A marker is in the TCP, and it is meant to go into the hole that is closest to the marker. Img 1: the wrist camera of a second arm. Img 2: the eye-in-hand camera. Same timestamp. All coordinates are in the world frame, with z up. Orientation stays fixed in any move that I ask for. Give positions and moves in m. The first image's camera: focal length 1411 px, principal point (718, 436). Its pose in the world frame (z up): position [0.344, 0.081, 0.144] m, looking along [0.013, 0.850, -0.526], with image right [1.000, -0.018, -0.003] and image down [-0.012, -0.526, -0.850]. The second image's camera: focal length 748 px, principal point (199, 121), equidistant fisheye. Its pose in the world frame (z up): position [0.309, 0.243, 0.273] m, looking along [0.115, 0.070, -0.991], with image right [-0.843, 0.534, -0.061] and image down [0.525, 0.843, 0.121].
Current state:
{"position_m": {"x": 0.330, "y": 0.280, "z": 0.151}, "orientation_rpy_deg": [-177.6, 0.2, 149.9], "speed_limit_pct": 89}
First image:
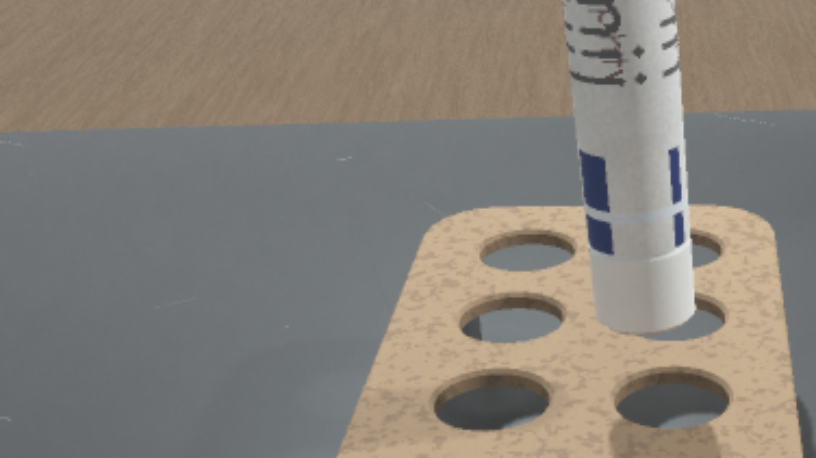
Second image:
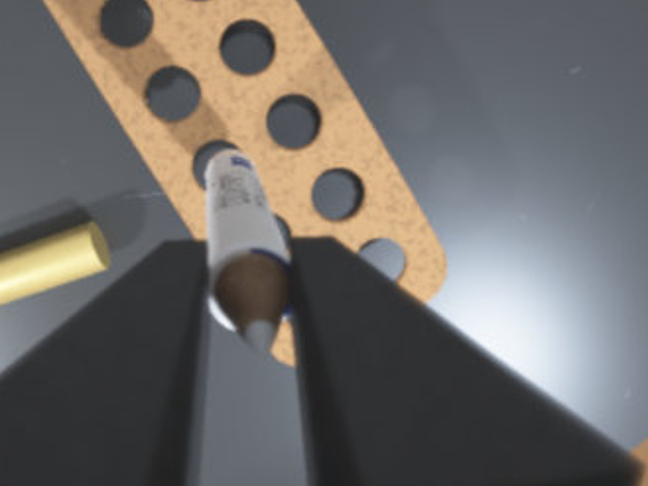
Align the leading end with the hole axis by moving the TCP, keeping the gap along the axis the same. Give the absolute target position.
{"x": 0.334, "y": 0.278, "z": 0.151}
